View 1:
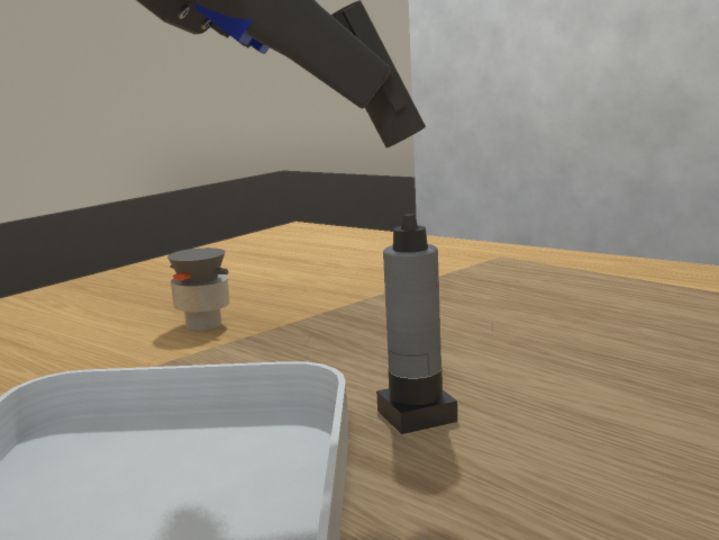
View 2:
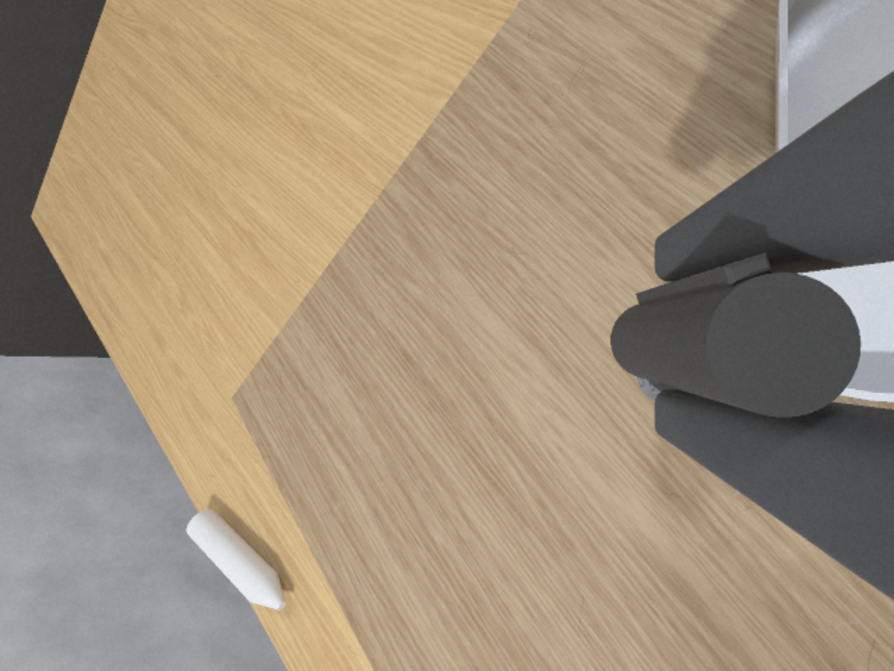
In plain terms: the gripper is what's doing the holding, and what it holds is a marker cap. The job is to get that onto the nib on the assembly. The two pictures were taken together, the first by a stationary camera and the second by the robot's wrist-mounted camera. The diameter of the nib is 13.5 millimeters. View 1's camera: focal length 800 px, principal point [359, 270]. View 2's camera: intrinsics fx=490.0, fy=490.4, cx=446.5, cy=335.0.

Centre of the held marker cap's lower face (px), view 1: [406, 137]
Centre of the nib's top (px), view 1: [409, 214]
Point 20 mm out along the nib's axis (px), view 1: [407, 161]
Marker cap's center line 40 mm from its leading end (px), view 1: [352, 35]
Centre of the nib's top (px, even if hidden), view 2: [667, 371]
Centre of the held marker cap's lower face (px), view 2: [649, 340]
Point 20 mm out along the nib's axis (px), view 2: [655, 371]
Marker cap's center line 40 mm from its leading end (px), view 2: [743, 343]
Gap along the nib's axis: 2.92 cm
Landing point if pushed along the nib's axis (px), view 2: [668, 345]
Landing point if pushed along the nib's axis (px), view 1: [409, 218]
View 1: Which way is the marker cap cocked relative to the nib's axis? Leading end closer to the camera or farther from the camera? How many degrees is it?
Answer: Closer, 2 degrees
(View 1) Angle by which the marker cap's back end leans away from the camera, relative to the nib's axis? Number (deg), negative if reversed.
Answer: 2
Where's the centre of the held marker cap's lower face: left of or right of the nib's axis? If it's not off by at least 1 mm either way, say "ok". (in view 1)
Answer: ok
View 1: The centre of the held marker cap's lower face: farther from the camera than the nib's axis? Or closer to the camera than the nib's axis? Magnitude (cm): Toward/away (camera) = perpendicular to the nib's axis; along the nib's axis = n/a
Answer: Closer, 0.66 cm
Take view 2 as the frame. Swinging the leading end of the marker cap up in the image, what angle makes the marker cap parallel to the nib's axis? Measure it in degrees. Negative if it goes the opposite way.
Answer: -4
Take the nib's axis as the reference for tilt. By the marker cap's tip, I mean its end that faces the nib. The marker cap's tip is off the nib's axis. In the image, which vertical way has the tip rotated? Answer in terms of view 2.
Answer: Up
